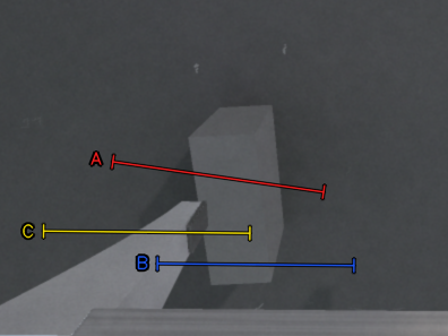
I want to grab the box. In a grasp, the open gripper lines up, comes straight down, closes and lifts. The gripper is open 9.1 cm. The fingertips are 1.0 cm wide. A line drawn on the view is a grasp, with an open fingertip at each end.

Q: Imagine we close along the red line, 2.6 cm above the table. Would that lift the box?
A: Yes.
